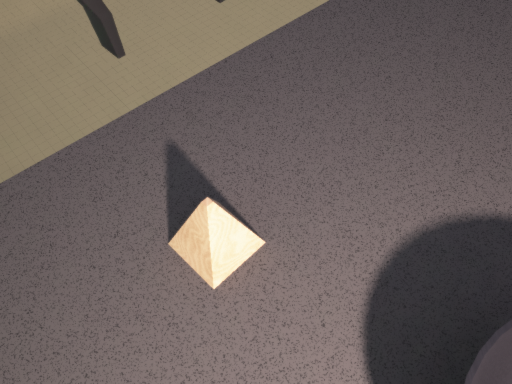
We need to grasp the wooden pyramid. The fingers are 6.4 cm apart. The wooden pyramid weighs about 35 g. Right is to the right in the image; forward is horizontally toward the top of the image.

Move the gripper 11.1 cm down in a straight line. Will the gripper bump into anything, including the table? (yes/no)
no
